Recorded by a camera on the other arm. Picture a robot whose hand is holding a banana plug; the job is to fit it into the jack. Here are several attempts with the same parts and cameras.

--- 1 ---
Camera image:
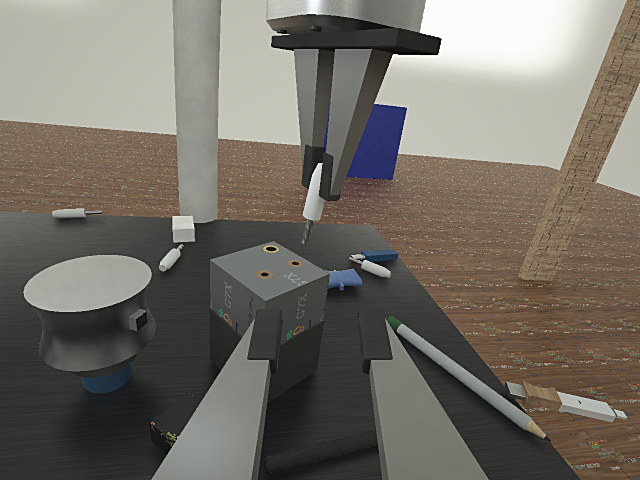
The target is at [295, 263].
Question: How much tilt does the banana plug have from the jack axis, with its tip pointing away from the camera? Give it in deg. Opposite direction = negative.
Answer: 1
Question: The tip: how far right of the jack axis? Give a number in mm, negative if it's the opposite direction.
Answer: 4.3
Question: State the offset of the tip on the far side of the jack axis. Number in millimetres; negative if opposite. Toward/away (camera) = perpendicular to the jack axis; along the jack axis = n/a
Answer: -1.0
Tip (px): [304, 243]
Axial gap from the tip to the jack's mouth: 14.3 mm

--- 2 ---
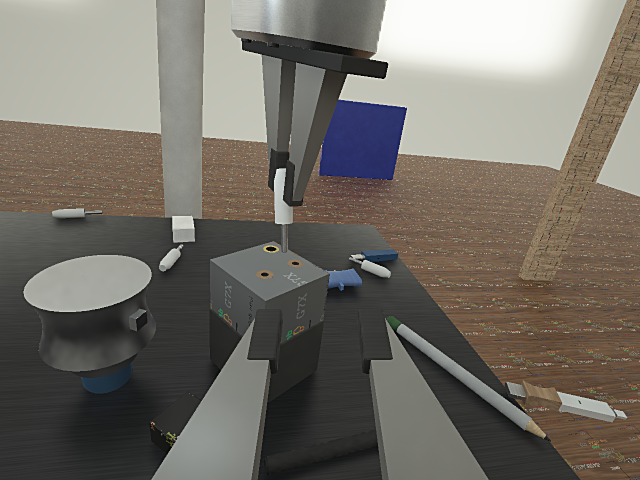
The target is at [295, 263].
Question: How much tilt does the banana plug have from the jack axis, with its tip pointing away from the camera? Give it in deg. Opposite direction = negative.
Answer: -10
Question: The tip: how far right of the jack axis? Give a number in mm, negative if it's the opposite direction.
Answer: -7.1
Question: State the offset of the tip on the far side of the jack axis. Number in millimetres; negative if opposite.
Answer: -1.4
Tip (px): [284, 251]
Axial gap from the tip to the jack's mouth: 8.0 mm

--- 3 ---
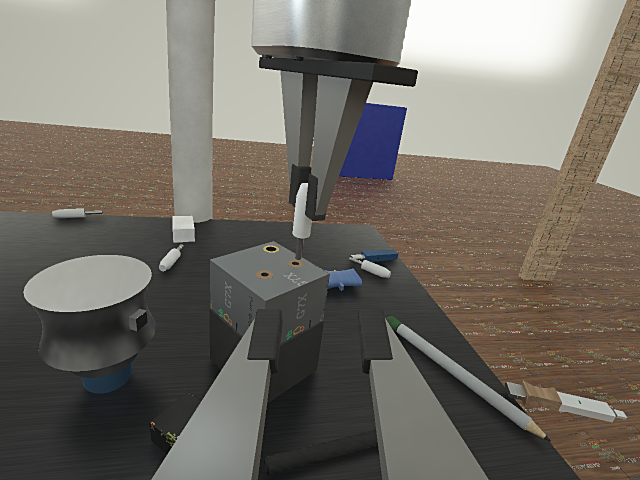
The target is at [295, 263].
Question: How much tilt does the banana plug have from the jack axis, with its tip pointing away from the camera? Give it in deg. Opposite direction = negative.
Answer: 7
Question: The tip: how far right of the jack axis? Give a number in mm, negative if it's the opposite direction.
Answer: 1.5
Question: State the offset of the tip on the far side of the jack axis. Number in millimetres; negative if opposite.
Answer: 1.7
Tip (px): [298, 258]
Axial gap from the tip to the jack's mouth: 2.5 mm

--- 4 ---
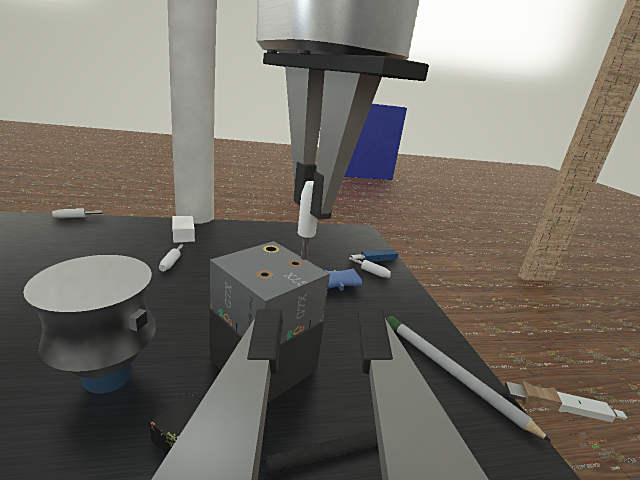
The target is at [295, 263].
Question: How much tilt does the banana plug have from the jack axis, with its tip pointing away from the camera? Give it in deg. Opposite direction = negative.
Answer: 6
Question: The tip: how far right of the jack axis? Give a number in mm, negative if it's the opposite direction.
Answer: 4.8
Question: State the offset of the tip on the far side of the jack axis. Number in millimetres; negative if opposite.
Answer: -1.7
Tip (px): [303, 258]
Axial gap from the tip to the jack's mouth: 4.9 mm

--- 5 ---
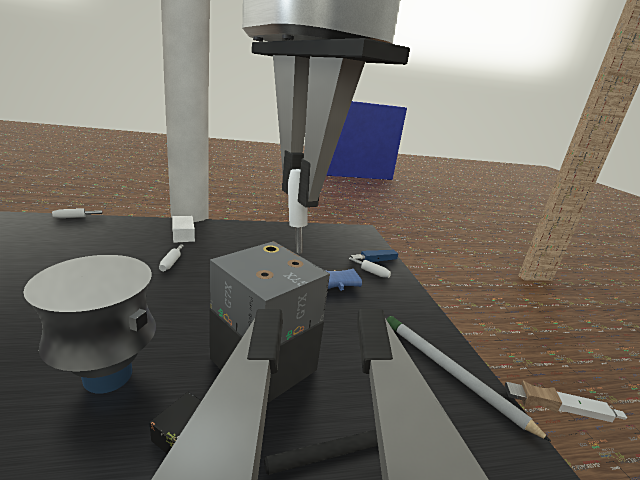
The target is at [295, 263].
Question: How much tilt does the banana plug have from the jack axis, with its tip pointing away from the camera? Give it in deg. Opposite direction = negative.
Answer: -3
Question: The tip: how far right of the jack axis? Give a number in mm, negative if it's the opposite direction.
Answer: 1.7
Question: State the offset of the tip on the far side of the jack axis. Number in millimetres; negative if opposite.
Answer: -4.3
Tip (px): [299, 252]
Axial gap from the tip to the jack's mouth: 9.7 mm

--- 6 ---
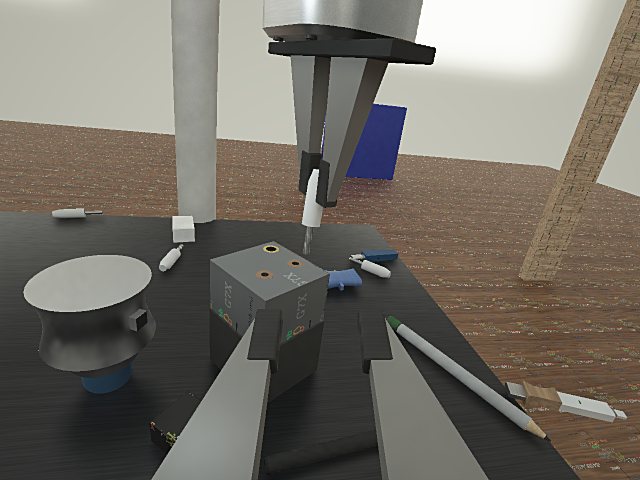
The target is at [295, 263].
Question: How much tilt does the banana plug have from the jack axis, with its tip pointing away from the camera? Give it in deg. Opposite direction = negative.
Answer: -9
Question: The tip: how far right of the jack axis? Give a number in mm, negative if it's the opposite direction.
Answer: 5.6
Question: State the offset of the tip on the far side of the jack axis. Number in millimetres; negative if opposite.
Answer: -8.4
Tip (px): [305, 254]
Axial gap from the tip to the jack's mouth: 11.2 mm

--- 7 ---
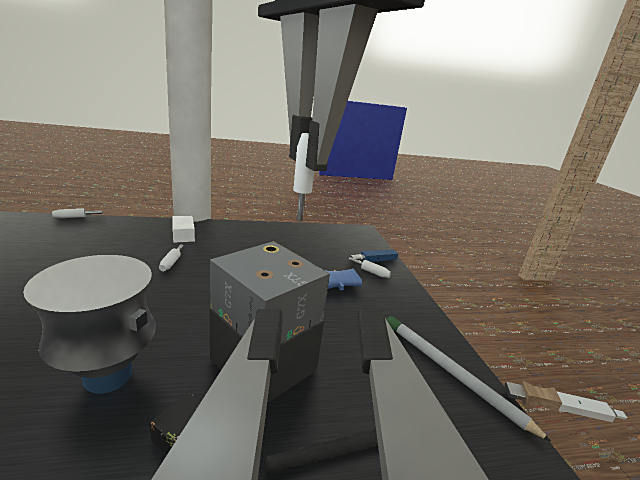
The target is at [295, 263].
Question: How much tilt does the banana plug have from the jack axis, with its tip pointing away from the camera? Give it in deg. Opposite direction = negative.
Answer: 0
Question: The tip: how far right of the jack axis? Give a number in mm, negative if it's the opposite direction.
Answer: 0.0
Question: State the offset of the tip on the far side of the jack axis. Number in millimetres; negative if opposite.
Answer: 0.0
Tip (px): [299, 220]
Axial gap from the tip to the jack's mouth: 28.6 mm

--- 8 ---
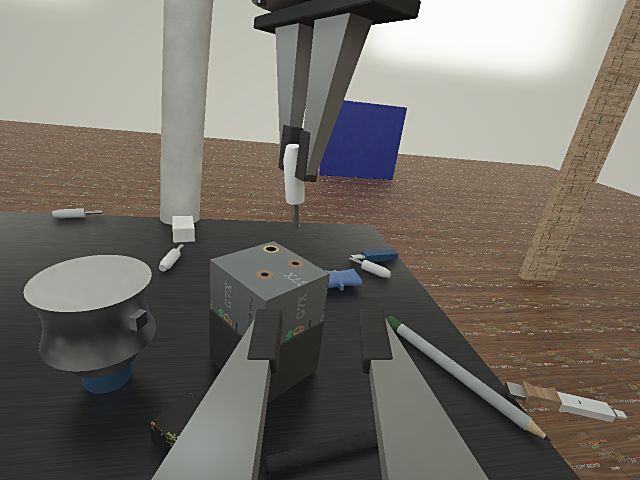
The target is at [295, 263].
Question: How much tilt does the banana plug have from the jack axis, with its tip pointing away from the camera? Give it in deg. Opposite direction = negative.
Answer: 10
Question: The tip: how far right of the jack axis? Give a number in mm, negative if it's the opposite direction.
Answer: -1.5
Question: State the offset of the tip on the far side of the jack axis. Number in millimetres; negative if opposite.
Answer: -0.8
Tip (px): [296, 227]
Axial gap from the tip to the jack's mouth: 24.2 mm
